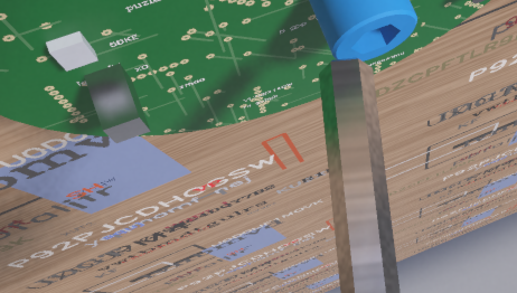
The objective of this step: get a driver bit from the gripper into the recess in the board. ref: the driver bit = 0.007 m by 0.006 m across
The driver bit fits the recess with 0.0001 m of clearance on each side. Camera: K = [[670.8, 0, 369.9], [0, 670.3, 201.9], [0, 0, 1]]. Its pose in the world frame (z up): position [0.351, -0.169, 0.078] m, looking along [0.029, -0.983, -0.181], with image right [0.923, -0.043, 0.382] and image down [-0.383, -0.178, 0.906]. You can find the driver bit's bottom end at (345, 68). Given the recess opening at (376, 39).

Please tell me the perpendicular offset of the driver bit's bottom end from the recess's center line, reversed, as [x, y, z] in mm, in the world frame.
[5.5, -2.5, 0.0]
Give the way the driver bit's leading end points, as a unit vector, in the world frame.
[0.27, -0.07, -0.96]
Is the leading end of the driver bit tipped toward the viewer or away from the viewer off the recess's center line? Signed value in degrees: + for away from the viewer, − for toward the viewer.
6
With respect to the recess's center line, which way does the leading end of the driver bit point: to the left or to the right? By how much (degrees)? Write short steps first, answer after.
Leading end at (345, 68)
20 mm back along its center line: (362, 217)
If it were straight, that would be at (406, 208)
The difference has a component of 42.9 px to the left
At about 8.14 px/mm, that's 42.9 / 8.14 = 5.3 mm
Its rear end leans asin(5.3 / 20) = 15° that way, so its leading end points to the right
=> 15 degrees right
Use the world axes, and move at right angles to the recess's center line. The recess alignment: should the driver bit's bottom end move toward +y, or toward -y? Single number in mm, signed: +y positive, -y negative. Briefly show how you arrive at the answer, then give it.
Move to the right ≈ 5.2 mm, along [0.99, 0.11, 0.00]
Move away from the viewer ≈ 3.1 mm, along [0.11, -0.99, 0.00]
y: 5.2 × 0.11 + 3.1 × -0.99 = -2.5 mm
=> -2.5
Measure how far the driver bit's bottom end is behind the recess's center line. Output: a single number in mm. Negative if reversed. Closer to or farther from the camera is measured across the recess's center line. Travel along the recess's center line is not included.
-3.1
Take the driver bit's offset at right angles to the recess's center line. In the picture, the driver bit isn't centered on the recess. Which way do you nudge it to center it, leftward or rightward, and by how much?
Rightward, 5.2 mm
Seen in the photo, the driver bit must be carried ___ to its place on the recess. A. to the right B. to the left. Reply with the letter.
A
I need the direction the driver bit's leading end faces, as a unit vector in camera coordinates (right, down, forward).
[-0.11, -0.96, 0.25]
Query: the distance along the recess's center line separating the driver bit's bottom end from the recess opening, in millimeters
3.1
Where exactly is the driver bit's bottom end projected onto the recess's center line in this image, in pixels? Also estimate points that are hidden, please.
(384, 59)
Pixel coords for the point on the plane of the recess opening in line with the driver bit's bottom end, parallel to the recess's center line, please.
(336, 47)
